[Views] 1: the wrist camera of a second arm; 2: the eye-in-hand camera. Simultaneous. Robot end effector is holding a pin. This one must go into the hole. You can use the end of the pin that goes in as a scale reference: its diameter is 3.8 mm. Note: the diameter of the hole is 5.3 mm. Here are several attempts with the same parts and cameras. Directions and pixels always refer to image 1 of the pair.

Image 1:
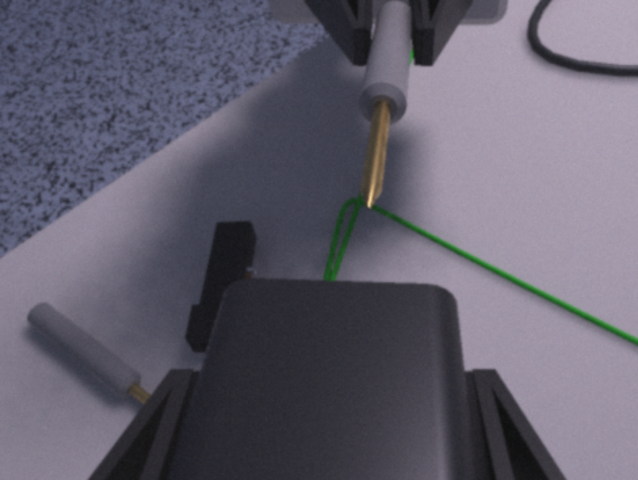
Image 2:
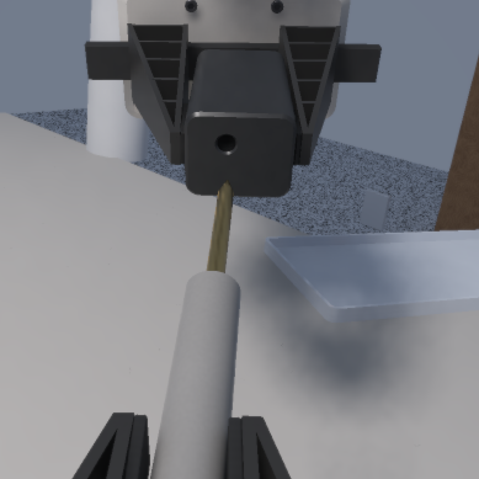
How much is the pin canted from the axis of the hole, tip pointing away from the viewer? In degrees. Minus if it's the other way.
-2
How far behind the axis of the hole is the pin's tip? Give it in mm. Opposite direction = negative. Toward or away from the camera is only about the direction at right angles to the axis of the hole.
-2.1
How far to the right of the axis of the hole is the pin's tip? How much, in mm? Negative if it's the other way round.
-0.8
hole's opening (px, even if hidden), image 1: (367, 325)
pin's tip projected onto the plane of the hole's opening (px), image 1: (362, 314)

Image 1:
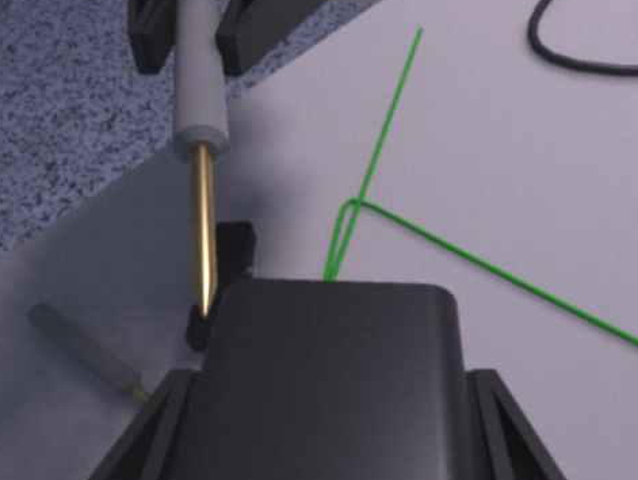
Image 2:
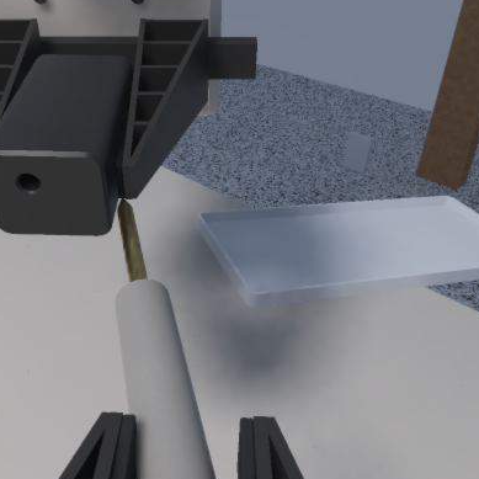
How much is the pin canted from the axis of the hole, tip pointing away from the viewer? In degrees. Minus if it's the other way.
4
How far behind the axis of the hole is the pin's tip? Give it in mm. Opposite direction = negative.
6.5
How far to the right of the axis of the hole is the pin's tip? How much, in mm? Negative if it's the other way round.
-23.0
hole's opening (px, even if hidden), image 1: (367, 325)
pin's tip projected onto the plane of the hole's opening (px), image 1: (200, 329)

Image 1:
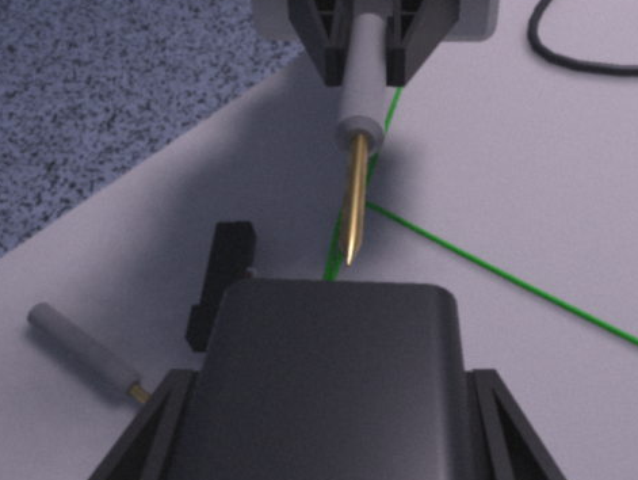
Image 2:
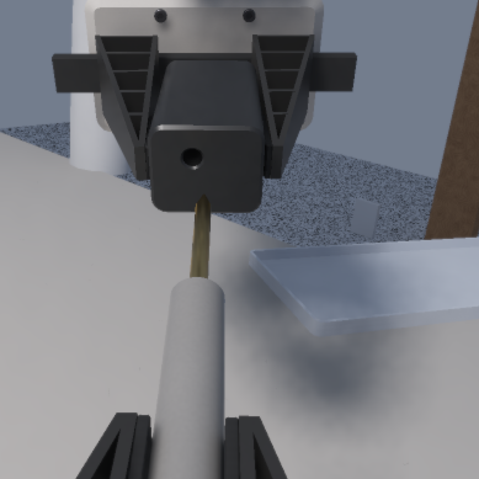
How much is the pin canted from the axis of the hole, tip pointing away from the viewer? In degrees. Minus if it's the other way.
0
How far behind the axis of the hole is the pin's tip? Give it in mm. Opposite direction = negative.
2.7
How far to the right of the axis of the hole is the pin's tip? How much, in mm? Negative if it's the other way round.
-3.5
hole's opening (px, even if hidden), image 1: (367, 325)
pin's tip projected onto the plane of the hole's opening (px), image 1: (341, 337)
